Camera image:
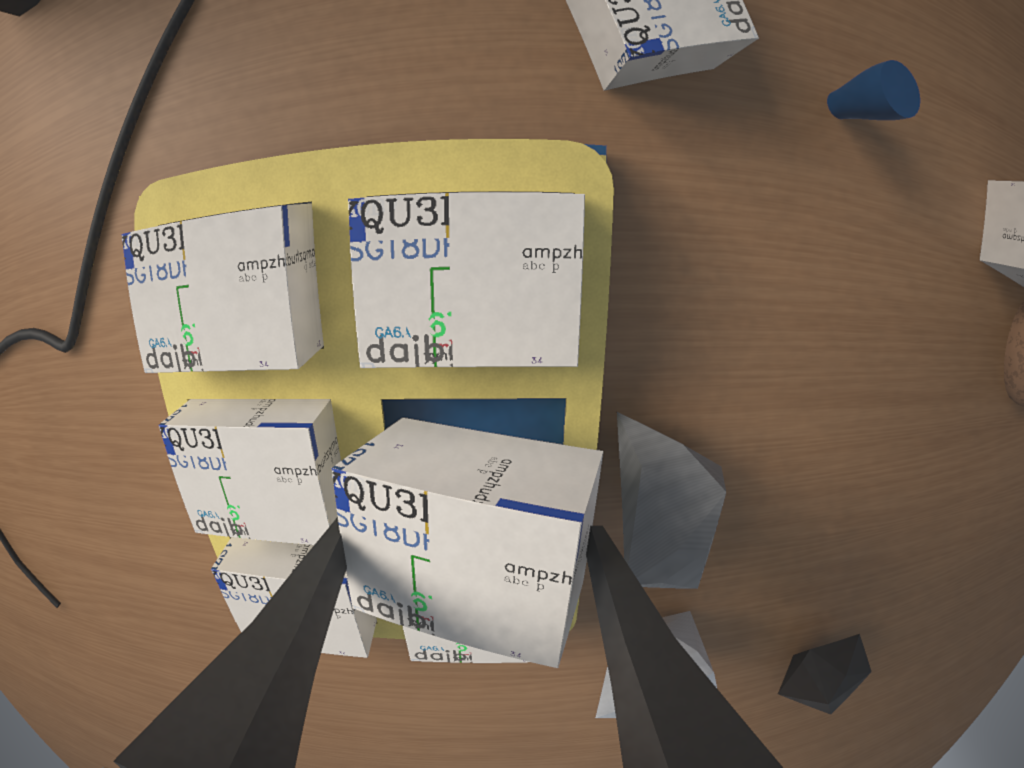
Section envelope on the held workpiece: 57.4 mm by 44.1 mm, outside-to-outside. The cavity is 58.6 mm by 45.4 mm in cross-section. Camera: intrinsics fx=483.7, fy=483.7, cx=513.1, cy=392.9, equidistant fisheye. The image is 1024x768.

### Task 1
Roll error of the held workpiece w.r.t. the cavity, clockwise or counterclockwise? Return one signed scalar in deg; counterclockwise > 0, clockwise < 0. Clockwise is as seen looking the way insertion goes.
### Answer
-2

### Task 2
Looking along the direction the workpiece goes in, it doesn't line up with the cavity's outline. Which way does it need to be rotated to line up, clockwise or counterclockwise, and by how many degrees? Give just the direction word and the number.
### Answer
counterclockwise 2

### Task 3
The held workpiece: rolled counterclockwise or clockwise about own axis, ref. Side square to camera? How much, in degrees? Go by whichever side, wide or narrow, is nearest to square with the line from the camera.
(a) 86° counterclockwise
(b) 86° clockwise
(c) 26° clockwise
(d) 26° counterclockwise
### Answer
d

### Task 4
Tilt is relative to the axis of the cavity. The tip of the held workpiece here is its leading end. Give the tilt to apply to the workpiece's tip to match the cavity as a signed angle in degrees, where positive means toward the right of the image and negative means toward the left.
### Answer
-18°
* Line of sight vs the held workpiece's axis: 36°
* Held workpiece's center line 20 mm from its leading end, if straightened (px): [494, 549]
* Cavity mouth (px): [474, 461]
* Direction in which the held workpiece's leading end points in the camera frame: [0.28, -0.29, 0.91]
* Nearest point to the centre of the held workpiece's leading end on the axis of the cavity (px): [471, 503]

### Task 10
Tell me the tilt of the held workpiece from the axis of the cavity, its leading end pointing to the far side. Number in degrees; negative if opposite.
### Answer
4

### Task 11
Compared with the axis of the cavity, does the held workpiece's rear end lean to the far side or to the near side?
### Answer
Near side
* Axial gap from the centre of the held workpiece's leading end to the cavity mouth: 23.6 mm
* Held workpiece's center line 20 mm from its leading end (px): [469, 541]
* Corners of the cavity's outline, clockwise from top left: [380, 398], [567, 397], [559, 514], [395, 514]
